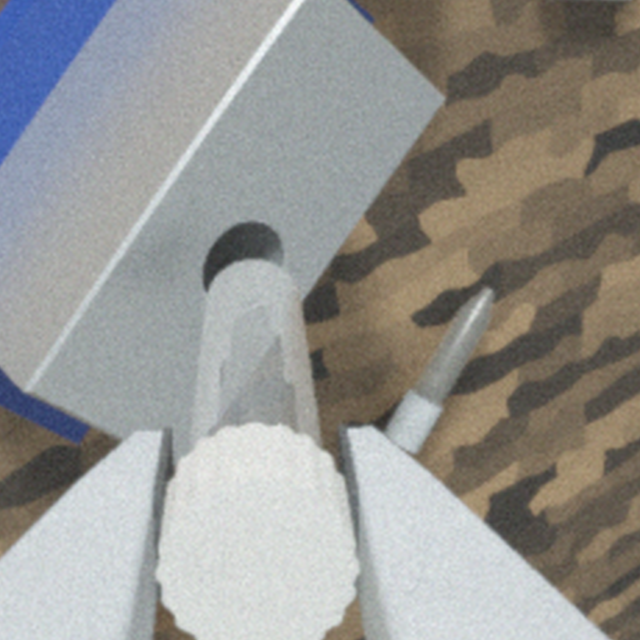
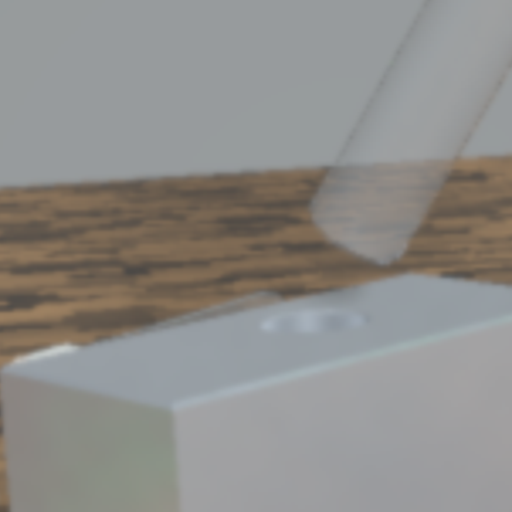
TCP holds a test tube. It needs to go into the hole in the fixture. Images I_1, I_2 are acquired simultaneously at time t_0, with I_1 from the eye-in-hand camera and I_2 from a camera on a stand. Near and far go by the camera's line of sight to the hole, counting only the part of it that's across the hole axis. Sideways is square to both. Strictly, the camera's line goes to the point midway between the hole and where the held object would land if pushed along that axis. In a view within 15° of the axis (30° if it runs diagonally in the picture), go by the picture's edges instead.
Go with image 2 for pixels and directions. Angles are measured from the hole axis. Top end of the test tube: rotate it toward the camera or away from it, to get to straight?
Away
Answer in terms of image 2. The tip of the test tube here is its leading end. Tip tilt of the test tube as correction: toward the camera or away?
As correction, the tip should be tilted 17° toward the camera.
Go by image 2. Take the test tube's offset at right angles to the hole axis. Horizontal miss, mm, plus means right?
6.2 mm
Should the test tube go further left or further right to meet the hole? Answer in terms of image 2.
left
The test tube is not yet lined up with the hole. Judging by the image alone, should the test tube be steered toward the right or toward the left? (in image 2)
Toward the left
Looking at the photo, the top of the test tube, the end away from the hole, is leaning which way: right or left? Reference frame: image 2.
right
